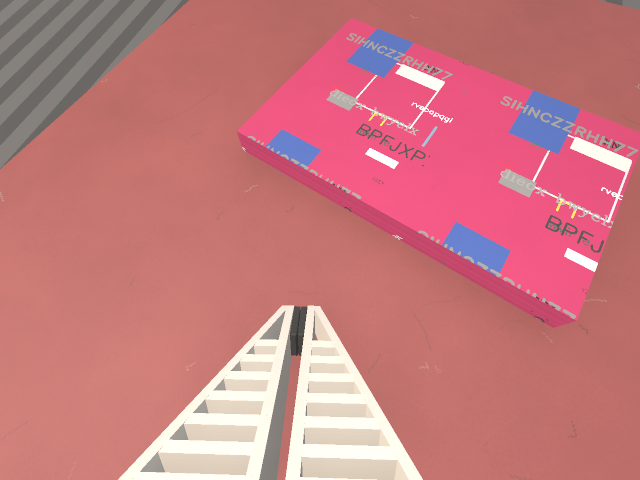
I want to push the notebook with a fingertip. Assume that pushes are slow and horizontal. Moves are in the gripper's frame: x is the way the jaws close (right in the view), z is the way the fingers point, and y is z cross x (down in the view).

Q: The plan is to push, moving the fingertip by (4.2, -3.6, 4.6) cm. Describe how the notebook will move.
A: It slides along with almost no turn.

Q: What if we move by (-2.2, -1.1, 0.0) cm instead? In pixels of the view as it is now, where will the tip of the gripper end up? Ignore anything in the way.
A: (236, 289)

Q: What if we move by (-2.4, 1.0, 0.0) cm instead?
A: (238, 335)

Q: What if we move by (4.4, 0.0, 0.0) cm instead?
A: (425, 318)

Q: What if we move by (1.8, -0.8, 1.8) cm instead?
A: (350, 271)

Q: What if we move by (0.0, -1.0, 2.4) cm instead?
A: (305, 257)
